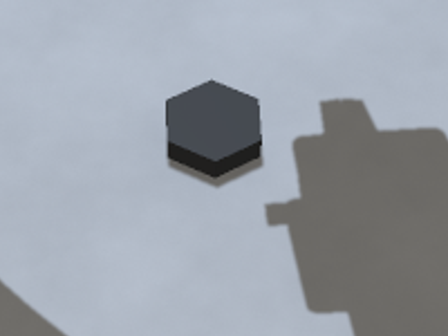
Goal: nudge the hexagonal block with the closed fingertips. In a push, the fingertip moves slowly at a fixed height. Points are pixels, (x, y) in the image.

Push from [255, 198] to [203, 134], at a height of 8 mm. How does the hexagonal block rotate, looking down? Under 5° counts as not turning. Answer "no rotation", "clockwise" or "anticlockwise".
clockwise
